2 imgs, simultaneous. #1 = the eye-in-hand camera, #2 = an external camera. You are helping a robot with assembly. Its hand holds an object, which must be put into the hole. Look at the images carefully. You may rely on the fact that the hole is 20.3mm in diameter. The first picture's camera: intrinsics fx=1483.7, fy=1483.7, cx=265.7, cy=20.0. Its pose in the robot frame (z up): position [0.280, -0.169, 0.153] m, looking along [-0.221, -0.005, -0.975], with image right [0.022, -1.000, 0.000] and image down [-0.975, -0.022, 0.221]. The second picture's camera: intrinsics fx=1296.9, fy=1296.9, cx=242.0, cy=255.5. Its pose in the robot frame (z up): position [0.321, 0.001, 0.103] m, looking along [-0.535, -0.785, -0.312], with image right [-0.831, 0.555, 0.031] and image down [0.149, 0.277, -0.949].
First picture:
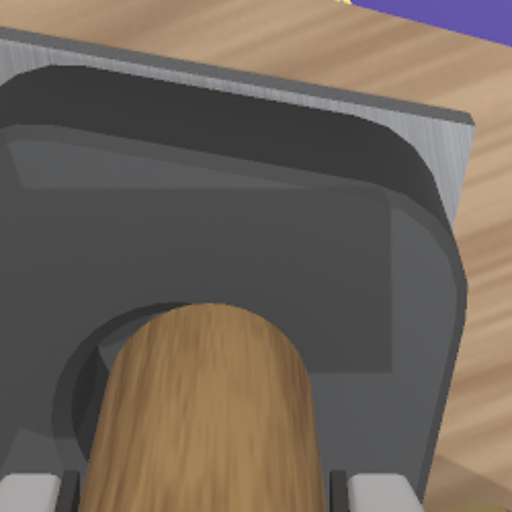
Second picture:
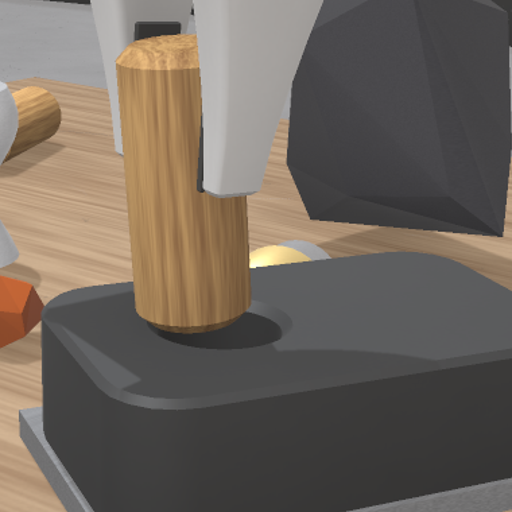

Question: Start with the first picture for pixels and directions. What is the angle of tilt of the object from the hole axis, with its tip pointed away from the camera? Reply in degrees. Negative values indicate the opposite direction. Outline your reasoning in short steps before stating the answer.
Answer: If it were straight, the object would be seen about 27° from end-on
It's seen about 22° from end-on
Its back end leans 27 - 22 = 5° nearer to the camera, so its tip points further from the camera
Final answer: 5
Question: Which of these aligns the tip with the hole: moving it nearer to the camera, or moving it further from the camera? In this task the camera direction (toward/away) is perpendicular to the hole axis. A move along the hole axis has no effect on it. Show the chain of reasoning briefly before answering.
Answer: The first picture: tip at [209, 394], hole at [179, 421]
The second picture: tip at [194, 315], hole at [219, 321]
Let g be the gap along the axis, d the offset away from the first picture's camera, and s the offset to the right in the first picture
s ≈ 2.5 mm
In the first picture it looks -2.6 mm out along the axis: 0.47 g + 0.88 d - 0.02 s = -2.6
In the second picture it looks 0.9 mm out along the axis: 0.93 g + 0.17 d + 0.32 s = 0.9
Solving: g = 0.7 mm, d = -3.3 mm
Final answer: further
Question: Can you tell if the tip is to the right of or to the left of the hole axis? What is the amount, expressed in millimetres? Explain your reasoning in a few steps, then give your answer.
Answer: Tip at [209, 394], hole at [179, 421]
Gap along the axis ≈ 0.8 mm
Pushed straight in, it lands at [209, 390]
Its miss has a component of 27.3 px to the right
Scale that way ≈ 10.87 px/mm
Offset = 27.3 / 10.87 = 2.5 mm
Final answer: right, 2.5 mm
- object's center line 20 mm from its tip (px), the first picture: [204, 494]
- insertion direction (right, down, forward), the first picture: [0.00, -0.22, 0.98]
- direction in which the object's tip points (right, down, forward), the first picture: [-0.02, -0.14, 0.99]
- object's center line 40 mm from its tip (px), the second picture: [178, 70]
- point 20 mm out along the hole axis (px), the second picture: [223, 202]
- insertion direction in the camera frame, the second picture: [-0.03, 0.95, 0.31]
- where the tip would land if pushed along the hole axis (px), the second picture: [194, 319]
